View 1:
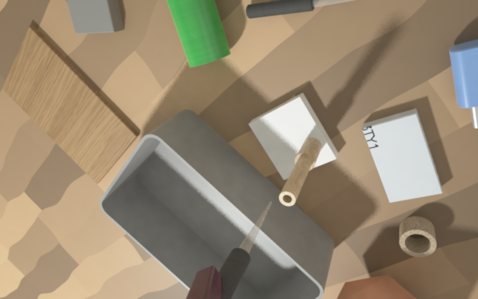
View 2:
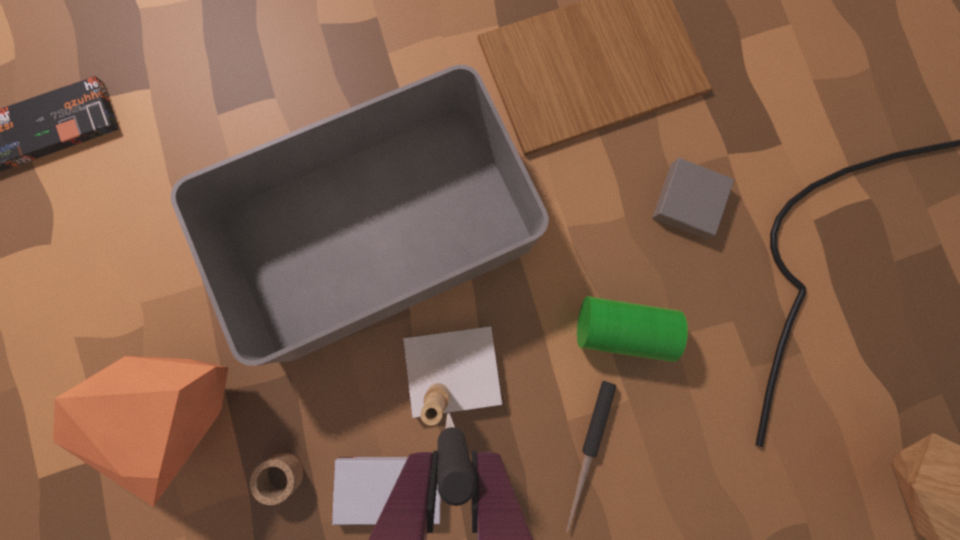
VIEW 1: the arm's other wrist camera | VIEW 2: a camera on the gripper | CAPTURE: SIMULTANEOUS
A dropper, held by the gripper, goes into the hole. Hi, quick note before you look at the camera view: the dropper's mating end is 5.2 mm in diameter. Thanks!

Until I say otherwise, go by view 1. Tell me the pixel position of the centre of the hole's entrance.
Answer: [287, 198]
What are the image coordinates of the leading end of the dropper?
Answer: [270, 202]
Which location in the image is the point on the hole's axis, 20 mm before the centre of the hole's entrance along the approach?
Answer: [277, 218]
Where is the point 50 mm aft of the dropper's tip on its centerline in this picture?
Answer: [238, 260]
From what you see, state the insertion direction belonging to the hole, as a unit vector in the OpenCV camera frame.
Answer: [0.36, -0.42, 0.83]
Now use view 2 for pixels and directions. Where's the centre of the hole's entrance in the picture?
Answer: [431, 414]
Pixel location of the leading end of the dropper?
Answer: [448, 414]
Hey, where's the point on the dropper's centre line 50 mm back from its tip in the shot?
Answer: [451, 443]
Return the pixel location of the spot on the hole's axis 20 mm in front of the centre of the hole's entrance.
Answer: [428, 421]
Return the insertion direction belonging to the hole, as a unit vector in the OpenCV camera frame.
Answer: [-0.04, 0.13, 0.99]
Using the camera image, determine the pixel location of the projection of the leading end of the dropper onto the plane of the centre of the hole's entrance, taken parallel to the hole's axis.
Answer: [449, 409]
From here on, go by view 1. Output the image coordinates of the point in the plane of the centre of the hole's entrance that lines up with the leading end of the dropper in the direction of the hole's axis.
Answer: [278, 187]
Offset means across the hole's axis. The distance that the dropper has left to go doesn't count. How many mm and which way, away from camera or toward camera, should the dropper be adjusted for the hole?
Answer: 4.1 mm away from the camera.
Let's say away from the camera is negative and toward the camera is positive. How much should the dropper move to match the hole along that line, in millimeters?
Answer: -4.1 mm
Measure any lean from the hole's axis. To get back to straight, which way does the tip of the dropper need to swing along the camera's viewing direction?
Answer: Toward the camera
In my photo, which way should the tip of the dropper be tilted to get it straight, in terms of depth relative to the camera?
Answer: Toward the camera
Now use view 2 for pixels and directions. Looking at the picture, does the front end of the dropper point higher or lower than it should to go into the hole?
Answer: higher
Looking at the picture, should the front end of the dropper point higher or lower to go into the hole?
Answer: lower
